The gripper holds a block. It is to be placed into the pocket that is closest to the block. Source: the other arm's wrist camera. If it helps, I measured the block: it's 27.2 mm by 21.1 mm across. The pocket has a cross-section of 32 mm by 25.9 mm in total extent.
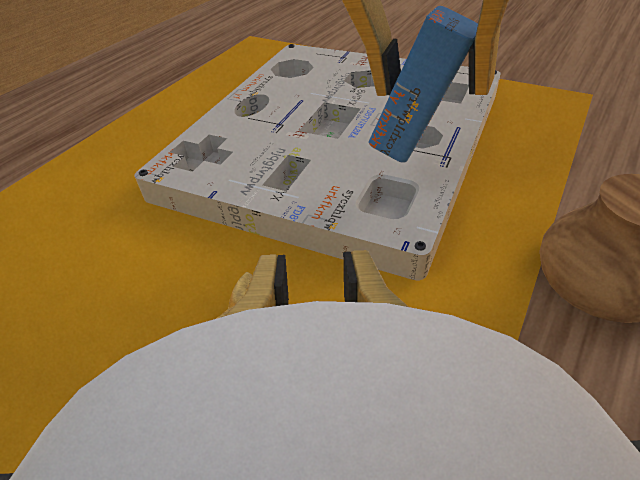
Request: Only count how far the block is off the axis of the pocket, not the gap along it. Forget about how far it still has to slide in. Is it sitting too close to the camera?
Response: No
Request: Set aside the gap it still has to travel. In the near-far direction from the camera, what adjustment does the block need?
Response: Move it nearer the camera.
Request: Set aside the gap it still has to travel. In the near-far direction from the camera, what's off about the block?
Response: It's too far from the camera.
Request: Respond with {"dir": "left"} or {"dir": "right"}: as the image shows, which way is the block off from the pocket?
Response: {"dir": "right"}
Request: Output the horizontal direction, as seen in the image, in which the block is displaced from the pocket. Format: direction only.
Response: right
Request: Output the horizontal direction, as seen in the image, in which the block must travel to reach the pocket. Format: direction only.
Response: left
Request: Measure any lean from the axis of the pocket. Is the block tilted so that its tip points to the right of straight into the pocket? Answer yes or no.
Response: no
